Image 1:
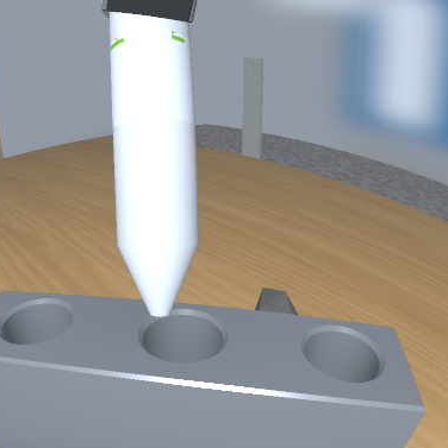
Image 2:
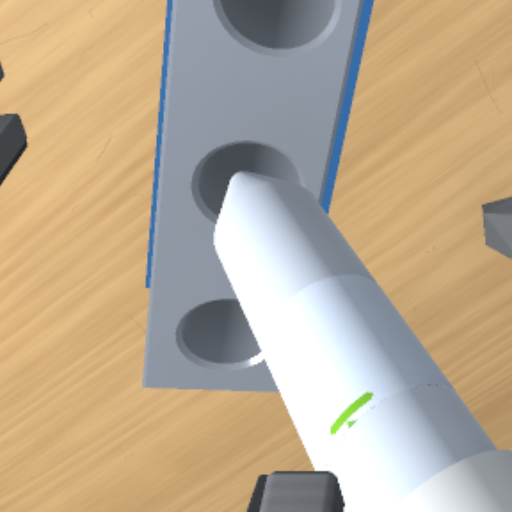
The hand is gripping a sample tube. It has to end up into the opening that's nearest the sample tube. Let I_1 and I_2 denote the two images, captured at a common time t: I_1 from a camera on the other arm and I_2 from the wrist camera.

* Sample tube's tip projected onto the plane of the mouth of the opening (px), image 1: x=160, y=334
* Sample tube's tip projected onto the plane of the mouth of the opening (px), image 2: x=245, y=165
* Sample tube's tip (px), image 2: x=242, y=181
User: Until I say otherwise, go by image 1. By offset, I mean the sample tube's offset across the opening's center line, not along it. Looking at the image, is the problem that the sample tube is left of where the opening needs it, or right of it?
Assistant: It's left of it.
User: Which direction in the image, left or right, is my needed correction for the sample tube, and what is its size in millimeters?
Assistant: Right, 7.5 mm
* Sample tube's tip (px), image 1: x=160, y=314
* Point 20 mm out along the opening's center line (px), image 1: x=183, y=281
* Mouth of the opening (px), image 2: x=249, y=188
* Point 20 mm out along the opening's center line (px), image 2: x=242, y=231
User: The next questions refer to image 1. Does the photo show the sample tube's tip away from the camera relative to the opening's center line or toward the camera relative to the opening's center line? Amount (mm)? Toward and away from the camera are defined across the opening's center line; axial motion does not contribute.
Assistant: 0.7 mm toward
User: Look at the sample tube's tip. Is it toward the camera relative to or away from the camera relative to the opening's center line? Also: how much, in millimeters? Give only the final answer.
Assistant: 0.7 mm toward
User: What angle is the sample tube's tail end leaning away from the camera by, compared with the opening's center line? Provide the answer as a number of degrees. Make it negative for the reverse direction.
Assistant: 21
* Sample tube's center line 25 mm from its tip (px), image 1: x=157, y=236
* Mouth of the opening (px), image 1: x=183, y=333
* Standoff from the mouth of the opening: 8.4 mm
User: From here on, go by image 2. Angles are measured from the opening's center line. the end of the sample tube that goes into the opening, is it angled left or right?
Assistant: left
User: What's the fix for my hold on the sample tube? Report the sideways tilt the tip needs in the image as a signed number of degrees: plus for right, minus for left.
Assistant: 20°
